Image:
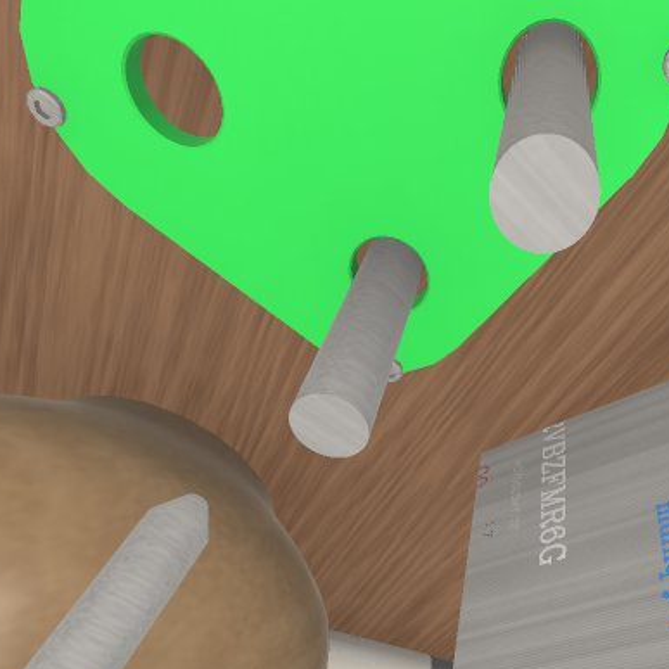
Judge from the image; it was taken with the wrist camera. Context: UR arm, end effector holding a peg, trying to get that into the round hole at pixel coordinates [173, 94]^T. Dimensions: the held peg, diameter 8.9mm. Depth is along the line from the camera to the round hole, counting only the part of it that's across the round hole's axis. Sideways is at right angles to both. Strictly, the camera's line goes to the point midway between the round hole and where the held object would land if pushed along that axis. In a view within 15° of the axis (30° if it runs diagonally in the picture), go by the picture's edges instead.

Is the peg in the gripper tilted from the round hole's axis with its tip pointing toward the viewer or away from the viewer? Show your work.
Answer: Tip at (197, 501)
20 mm back along its center line: (117, 611)
If it were straight, that would be at (136, 610)
The difference has a component of 12.4 px away from the viewer
At about 4.21 px/mm, that's 12.4 / 4.21 = 2.9 mm
Its tail end leans asin(2.9 / 20) = 8° that way, so its tip points toward the viewer
Final answer: toward
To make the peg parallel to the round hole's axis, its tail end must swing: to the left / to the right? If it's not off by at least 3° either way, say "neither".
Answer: right
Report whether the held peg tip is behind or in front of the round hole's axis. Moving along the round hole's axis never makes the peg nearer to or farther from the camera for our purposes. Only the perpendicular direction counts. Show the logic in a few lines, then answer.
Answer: Tip at (197, 501), round hole at (173, 94)
Gap along the axis ≈ 27.3 mm
Pushed straight in, it lands at (257, 394)
Its miss has a component of 169.1 px away from the viewer
Scale that way ≈ 5.31 px/mm
Offset = 169.1 / 5.31 = 31.8 mm
Final answer: behind
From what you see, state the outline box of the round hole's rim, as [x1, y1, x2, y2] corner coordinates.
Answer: [124, 35, 221, 147]
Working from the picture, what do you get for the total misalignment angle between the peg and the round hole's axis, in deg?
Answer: 9°
